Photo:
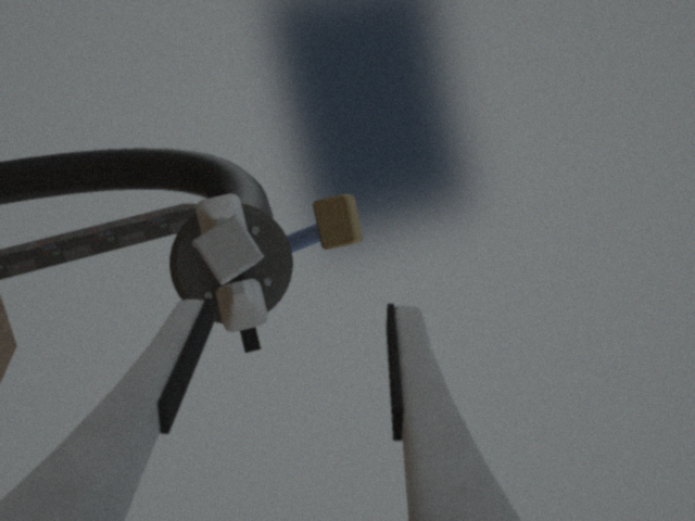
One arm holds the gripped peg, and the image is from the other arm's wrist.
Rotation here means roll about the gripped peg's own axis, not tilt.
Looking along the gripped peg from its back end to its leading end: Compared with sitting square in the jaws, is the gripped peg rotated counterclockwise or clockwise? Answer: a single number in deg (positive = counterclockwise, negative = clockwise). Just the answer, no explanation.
-20
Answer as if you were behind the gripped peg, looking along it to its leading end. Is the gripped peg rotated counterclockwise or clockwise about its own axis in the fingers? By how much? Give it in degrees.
clockwise, 20 degrees
